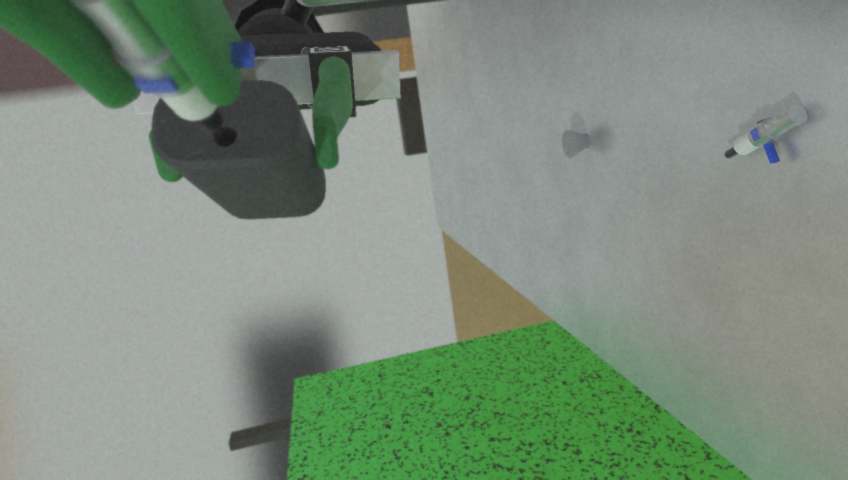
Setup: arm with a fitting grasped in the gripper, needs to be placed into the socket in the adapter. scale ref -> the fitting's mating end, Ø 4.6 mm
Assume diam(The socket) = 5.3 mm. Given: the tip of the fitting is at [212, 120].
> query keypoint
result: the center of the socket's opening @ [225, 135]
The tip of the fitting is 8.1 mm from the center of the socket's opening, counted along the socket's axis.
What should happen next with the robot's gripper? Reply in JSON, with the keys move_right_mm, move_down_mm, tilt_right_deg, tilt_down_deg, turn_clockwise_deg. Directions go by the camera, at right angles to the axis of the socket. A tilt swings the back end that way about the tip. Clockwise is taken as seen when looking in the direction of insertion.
{"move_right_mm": 0.0, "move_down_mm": 0.0, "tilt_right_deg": 0, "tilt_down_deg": 0, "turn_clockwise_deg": 0}
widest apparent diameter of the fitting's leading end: 22 px
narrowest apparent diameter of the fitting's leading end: 20 px
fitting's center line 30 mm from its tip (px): [144, 36]
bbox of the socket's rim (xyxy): [213, 124, 236, 146]
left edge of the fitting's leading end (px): [201, 119]
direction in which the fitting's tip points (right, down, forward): [-0.06, 0.20, 0.98]
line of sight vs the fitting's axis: 30.4°
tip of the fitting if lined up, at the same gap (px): [212, 120]
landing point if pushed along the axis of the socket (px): [225, 135]
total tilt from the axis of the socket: 0.0°
